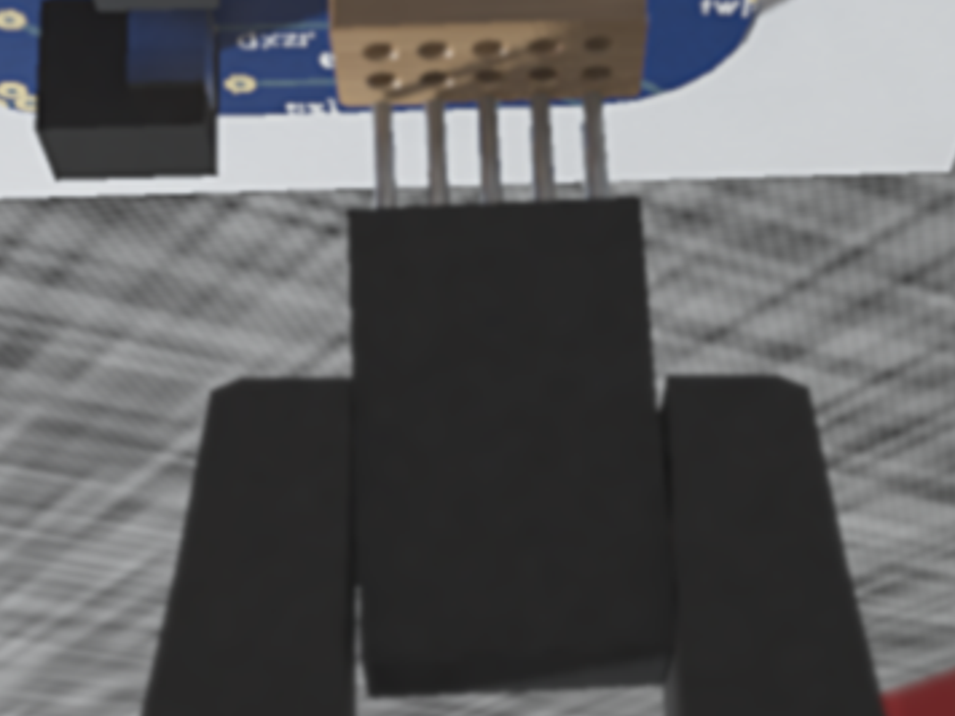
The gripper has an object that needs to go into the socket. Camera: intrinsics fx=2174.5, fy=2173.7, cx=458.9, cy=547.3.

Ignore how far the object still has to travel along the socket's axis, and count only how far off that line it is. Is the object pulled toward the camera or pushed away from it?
pushed
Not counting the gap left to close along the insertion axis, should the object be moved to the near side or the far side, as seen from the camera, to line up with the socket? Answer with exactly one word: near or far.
near
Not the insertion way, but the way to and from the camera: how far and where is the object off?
4 mm too far from the camera
